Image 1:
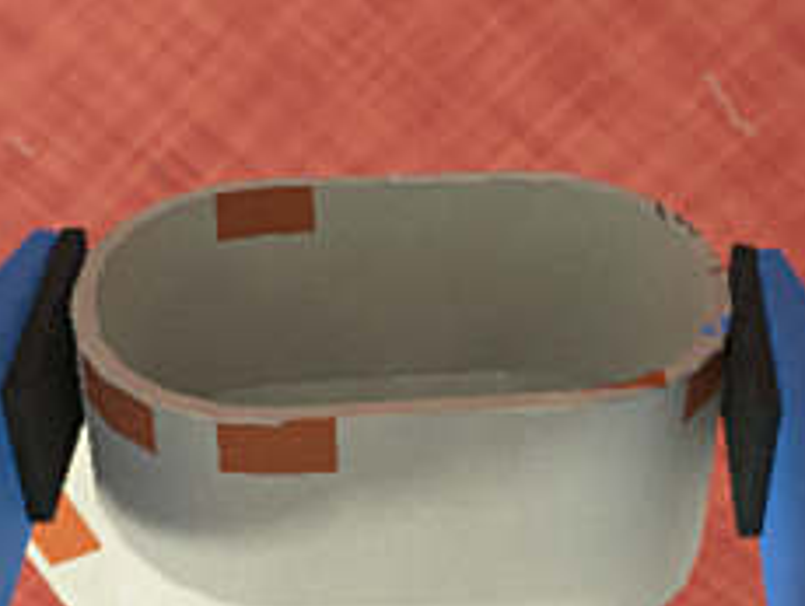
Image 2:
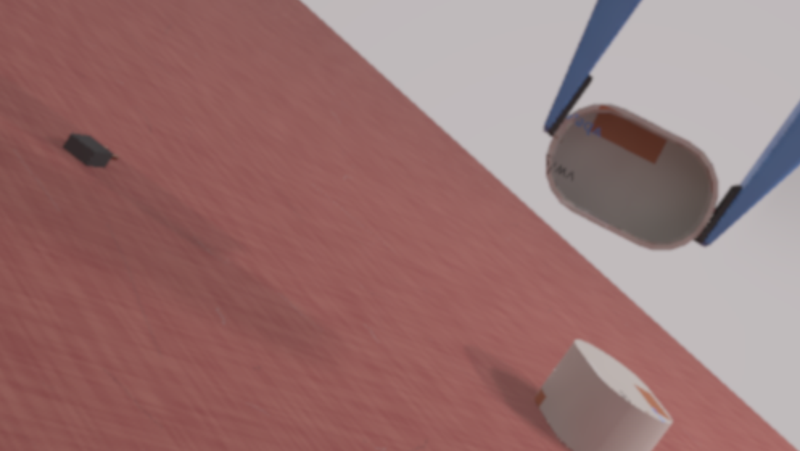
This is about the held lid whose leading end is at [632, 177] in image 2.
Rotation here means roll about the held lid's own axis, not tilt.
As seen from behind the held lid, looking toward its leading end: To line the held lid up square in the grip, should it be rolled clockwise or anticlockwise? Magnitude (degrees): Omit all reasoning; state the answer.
9° anticlockwise
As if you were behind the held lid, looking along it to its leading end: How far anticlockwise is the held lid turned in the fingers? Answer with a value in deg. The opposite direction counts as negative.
-9
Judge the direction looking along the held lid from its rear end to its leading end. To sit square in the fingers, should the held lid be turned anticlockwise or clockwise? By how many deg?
9° anticlockwise
